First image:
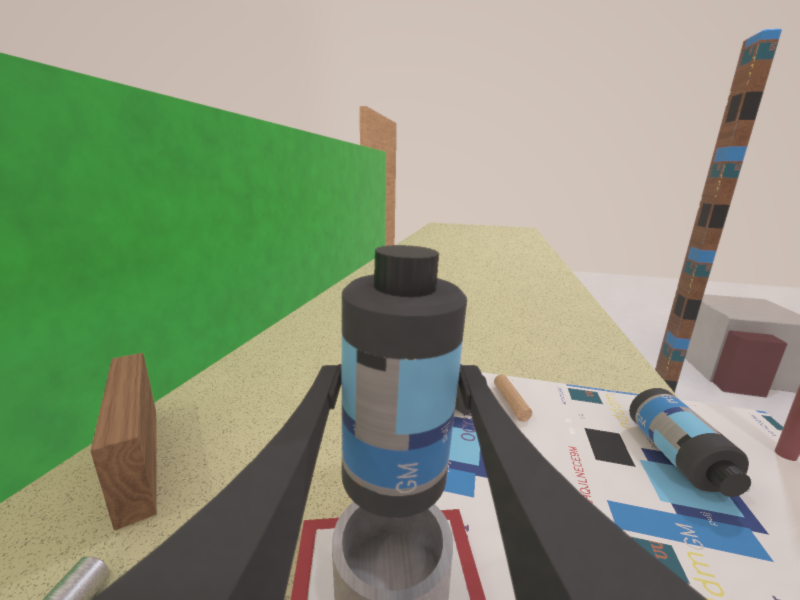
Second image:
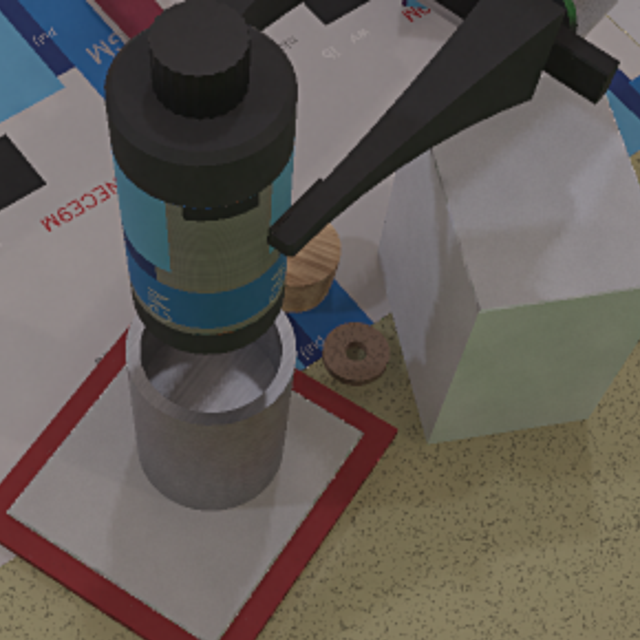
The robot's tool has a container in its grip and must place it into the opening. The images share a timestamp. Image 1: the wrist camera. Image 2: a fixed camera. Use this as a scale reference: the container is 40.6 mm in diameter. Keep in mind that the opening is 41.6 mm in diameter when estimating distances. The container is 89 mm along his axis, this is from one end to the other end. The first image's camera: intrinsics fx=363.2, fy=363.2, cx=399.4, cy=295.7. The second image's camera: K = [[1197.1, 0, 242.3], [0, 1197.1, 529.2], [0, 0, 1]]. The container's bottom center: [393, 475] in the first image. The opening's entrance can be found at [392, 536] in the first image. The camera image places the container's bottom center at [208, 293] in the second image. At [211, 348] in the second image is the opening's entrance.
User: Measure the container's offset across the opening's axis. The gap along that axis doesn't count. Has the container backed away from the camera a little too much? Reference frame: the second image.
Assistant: No
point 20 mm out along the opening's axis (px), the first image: [393, 499]

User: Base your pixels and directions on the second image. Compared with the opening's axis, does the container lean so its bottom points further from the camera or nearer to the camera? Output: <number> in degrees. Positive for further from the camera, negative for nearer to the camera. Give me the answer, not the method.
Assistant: -1
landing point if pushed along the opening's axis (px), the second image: [208, 351]
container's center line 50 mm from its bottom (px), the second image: [204, 168]
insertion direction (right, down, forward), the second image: [-0.03, 0.37, 0.93]
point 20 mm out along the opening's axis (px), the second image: [211, 311]
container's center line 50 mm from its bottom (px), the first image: [400, 361]

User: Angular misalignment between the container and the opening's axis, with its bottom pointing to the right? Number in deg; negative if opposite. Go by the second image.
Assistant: 1
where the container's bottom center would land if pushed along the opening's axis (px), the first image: [392, 534]
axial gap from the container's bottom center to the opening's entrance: 30.7 mm

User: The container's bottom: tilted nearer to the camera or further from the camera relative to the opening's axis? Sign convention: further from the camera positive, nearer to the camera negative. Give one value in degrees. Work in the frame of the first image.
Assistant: 0

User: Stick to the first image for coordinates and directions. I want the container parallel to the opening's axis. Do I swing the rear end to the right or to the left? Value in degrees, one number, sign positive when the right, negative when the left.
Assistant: -2

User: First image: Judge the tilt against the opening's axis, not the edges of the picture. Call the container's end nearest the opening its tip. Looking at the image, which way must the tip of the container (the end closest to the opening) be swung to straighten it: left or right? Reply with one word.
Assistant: right
